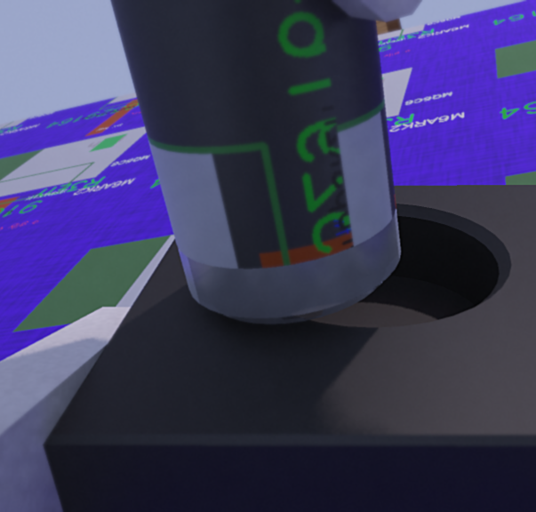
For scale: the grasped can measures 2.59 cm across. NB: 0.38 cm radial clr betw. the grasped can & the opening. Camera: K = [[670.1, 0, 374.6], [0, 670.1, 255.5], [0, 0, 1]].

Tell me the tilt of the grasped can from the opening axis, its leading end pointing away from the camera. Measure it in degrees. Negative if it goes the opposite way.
-1
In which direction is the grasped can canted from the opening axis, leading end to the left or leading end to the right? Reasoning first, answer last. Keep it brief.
Leading end at (298, 276)
30 mm back along its center line: (250, 23)
If it were straight, that would be at (281, 22)
The difference has a component of 31.0 px to the left
At about 9.69 px/mm, that's 31.0 / 9.69 = 3.2 mm
Its tail end leans asin(3.2 / 30) = 6° that way, so its leading end points to the right
=> Right
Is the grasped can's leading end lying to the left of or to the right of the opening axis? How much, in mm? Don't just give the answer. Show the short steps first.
Leading end at (298, 276), opening at (375, 254)
Gap along the axis ≈ 1.3 mm
Pushed straight in, it lands at (298, 285)
Its miss has a component of 77.6 px to the left
Scale that way ≈ 7.68 px/mm
Offset = 77.6 / 7.68 = 10.1 mm
=> Left, 10.1 mm
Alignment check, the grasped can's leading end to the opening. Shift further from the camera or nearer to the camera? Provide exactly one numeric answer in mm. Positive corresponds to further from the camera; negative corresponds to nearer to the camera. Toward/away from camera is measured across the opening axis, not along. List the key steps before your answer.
Leading end at (298, 276), opening at (375, 254)
Gap along the axis ≈ 1.3 mm
Pushed straight in, it lands at (298, 285)
Its miss has a component of 28.6 px nearer to the camera
Scale that way ≈ 3.61 px/mm
Offset = 28.6 / 3.61 = 7.9 mm
=> 7.9
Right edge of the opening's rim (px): (496, 249)
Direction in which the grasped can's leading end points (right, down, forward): [0.11, 0.89, 0.44]
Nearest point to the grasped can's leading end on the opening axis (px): (375, 245)
